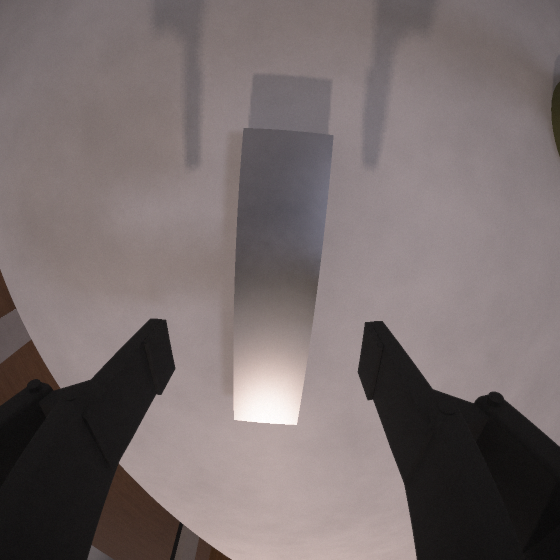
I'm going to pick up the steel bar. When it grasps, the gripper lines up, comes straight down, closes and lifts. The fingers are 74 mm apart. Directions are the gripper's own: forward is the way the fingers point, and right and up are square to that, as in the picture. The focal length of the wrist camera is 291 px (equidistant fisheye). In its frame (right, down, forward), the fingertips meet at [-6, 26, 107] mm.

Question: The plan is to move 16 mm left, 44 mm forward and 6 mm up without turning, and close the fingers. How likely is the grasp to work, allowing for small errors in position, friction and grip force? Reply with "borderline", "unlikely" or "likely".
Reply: borderline

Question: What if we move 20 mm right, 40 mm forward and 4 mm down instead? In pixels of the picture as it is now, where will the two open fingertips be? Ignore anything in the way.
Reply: [236, 314] and [379, 314]

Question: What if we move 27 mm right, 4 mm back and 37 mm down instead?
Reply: [243, 423] and [407, 417]

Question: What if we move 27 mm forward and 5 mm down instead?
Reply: [191, 324] and [346, 326]

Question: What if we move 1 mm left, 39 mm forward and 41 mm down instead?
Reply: [203, 370] and [333, 372]

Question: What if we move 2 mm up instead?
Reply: [170, 341] and [361, 344]

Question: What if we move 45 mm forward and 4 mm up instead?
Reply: [199, 295] and [341, 295]

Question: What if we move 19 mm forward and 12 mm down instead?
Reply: [189, 346] and [348, 348]
